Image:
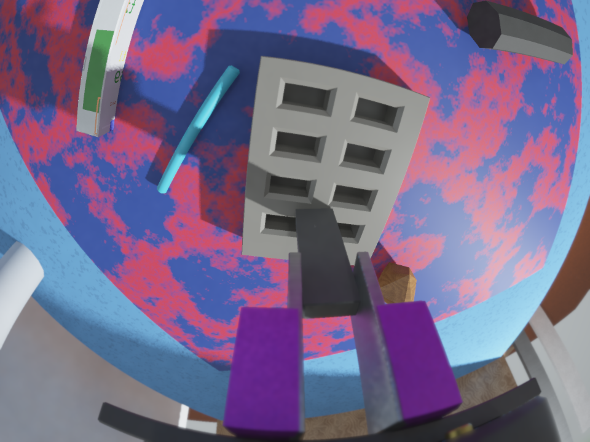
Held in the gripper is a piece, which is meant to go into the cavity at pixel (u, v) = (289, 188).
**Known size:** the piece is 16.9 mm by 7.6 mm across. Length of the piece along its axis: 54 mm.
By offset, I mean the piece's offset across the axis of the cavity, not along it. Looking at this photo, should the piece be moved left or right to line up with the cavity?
It should be moved left.
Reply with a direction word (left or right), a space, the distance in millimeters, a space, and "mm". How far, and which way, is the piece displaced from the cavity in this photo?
right 9 mm
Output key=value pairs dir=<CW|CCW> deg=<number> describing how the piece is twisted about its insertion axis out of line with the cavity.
dir=CCW deg=10
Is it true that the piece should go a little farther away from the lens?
No
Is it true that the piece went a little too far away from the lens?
Yes
